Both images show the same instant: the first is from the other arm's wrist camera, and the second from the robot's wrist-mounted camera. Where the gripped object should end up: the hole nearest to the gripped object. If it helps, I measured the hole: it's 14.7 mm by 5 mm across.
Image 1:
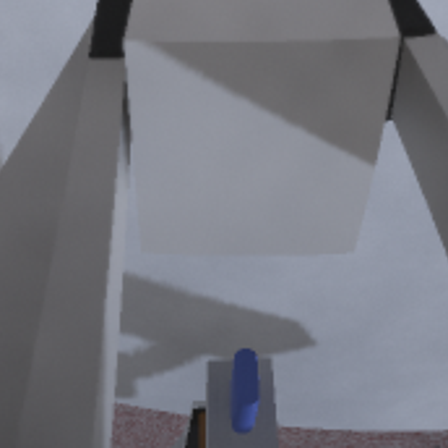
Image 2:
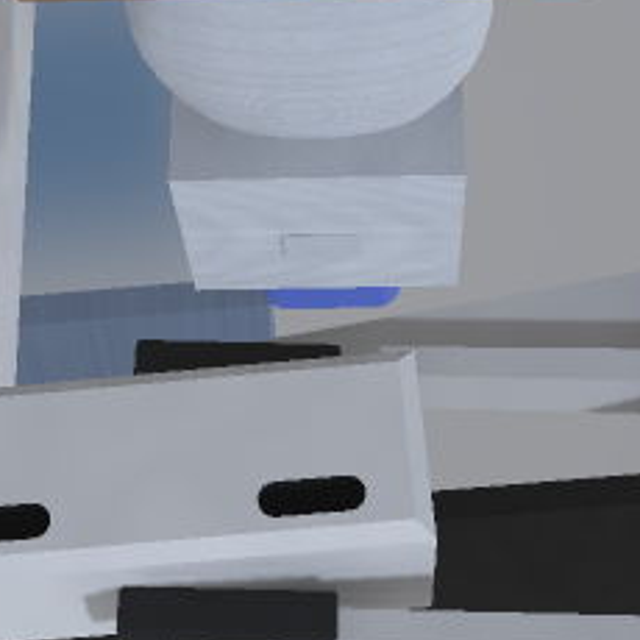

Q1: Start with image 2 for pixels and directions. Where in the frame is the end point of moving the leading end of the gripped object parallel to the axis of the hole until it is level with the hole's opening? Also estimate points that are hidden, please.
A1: (345, 465)
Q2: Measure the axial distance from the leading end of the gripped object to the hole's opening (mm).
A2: 57.9 mm
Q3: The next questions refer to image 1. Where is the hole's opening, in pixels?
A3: (295, 178)
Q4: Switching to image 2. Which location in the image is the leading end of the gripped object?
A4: (331, 288)
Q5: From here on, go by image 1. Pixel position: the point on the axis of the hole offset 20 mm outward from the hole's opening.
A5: (284, 255)
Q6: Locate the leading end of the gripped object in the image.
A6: (246, 376)
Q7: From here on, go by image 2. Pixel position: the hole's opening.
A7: (311, 496)
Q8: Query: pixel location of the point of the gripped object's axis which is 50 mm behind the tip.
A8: (310, 25)
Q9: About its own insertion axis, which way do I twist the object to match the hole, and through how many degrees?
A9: Counterclockwise, through 4.6 degrees.
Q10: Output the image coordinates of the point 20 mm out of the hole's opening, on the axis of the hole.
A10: (304, 446)
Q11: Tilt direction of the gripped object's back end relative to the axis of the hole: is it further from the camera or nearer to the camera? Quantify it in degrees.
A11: 0.0°
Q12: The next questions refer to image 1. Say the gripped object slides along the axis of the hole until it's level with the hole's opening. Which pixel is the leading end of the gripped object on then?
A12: (270, 203)
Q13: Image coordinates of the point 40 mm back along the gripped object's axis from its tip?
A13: (235, 440)
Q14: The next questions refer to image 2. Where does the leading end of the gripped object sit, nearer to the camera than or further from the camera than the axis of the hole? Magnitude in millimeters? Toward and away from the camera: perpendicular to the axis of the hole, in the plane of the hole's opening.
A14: further, 3.7 mm
